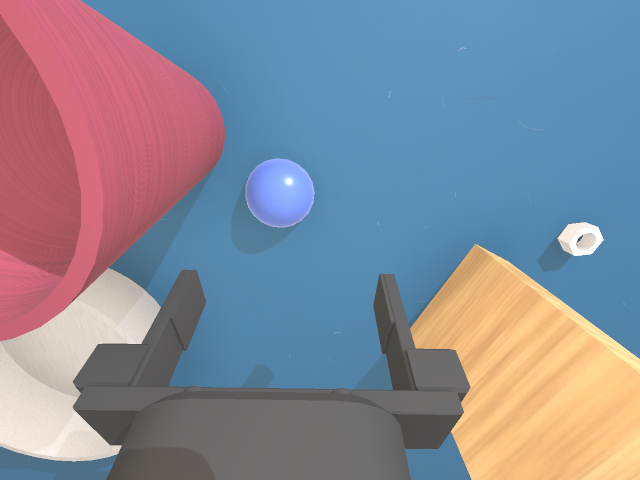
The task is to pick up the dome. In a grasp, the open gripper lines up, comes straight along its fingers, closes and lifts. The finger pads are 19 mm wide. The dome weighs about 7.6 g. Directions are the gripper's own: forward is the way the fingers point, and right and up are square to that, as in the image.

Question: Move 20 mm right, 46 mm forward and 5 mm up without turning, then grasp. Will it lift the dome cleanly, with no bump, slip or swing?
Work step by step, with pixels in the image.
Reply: Open fingertips: (265, 216) and (401, 219)
Their height above the table: 9 mm
Way in: a finger hits the dome at (262, 211).
Answer: No

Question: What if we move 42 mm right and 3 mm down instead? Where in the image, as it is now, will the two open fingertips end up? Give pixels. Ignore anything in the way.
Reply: (305, 292) and (474, 296)
